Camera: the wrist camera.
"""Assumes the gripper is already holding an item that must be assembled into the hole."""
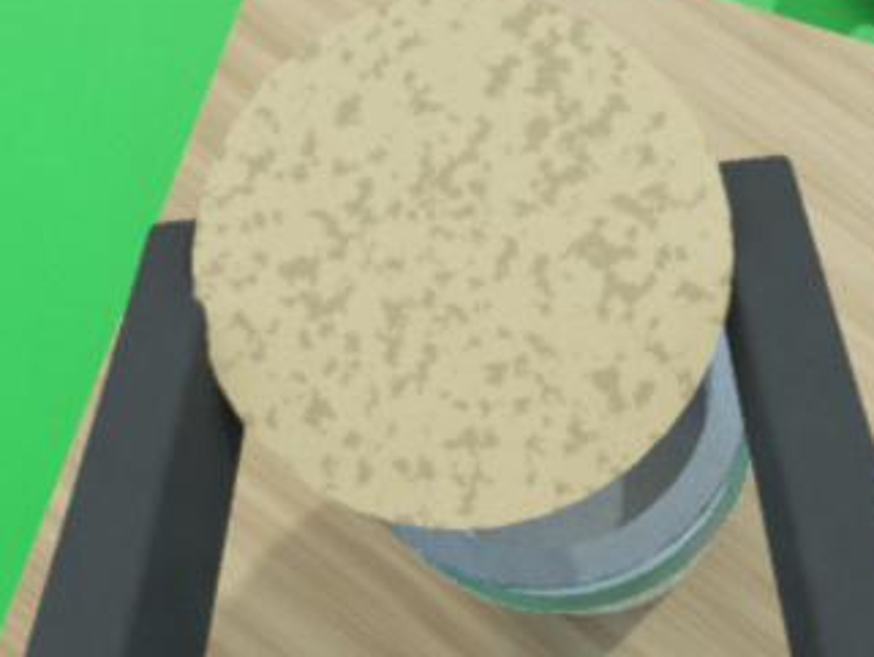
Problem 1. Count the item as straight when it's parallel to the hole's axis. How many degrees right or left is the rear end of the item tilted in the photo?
2° left.
